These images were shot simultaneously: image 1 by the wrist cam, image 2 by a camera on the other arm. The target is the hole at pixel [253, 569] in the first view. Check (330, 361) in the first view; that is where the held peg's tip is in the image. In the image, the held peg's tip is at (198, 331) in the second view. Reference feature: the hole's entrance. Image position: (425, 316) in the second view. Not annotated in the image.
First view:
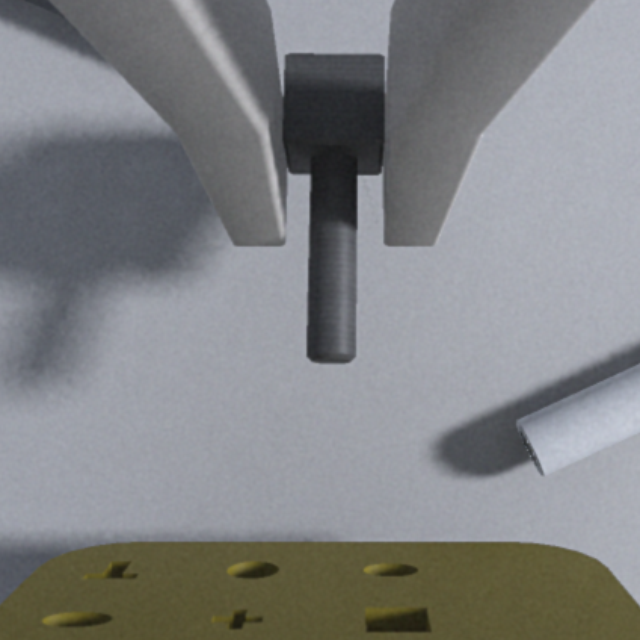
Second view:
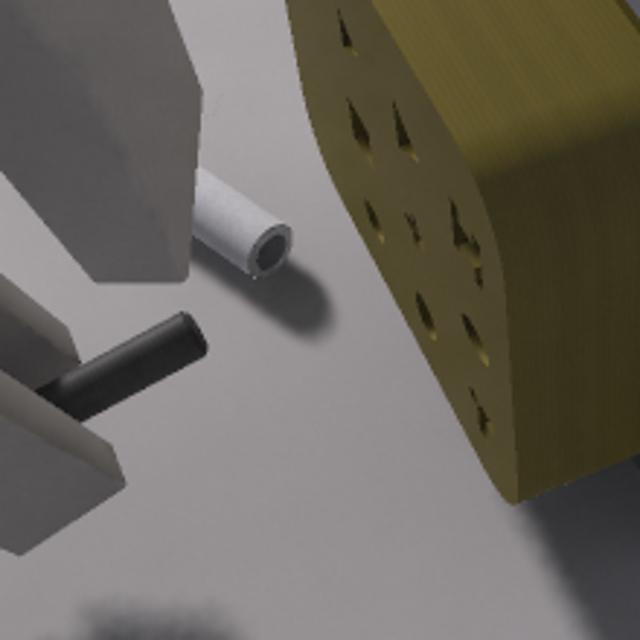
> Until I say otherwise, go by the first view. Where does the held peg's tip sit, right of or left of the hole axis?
Right
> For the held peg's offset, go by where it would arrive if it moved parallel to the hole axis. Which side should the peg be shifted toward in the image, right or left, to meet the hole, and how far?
Left, 8.2 mm
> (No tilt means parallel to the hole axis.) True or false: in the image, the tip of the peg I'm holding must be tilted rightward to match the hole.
True
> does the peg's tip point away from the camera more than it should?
no
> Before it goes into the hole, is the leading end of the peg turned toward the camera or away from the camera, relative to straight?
toward
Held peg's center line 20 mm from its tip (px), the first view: (333, 179)
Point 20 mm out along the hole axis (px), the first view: (253, 379)
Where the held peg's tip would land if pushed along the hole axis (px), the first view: (331, 571)
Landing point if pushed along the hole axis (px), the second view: (395, 258)
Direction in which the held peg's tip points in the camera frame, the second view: [0.88, -0.48, 0.03]
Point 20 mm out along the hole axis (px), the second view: (243, 385)
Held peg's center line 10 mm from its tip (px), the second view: (112, 377)
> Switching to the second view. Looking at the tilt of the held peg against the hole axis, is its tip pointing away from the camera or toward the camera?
Toward
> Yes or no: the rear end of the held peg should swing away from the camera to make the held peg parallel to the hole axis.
No
